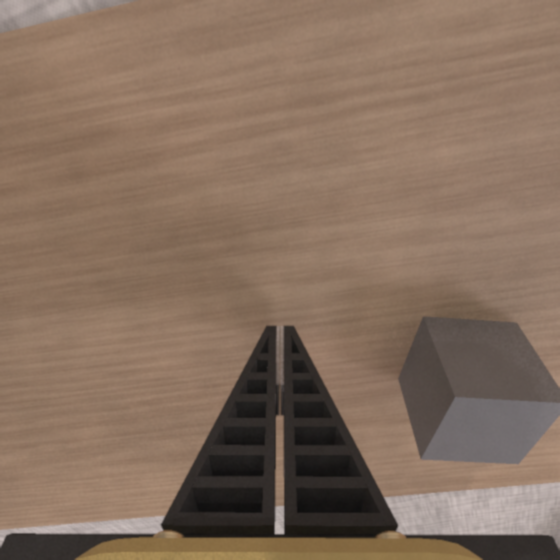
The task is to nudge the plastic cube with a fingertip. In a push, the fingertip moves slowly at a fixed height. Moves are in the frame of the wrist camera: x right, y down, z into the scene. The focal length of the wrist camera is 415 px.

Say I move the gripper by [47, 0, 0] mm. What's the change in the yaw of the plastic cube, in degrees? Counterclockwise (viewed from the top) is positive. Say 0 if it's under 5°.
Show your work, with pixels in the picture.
The push goes from [280, 341] to [440, 341].
In the picture, it goes mostly right.
The center of mass is at [470, 389]. Projected to the push's height, it's at [461, 370].
The push's line passes above the center of mass.
Pushing right, above the center of mass, turns it clockwise.
Answer: -17
